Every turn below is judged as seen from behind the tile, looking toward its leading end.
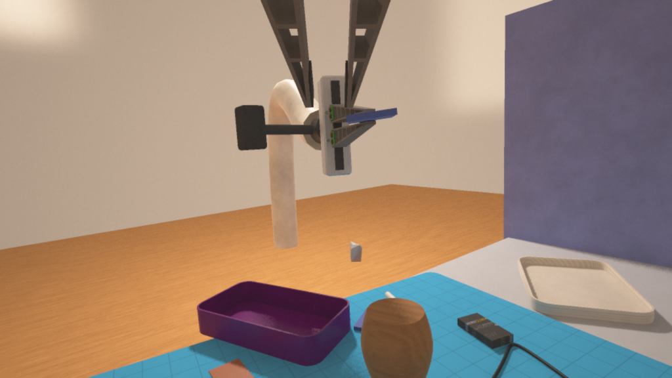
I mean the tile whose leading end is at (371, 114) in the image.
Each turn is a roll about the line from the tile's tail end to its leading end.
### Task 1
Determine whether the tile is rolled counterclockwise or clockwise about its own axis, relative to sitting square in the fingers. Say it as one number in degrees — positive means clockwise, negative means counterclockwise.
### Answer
5

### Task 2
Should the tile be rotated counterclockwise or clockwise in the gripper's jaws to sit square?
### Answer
counterclockwise
